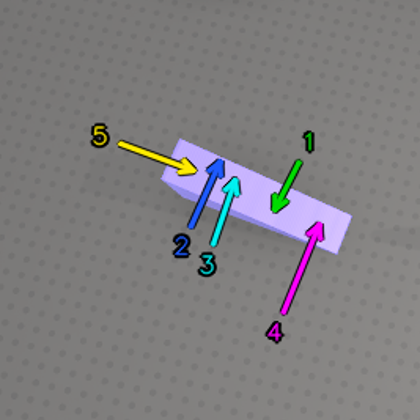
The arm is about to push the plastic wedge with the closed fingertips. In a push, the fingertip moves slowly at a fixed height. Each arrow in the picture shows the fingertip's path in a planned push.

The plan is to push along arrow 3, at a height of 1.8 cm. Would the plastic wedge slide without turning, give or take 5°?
No
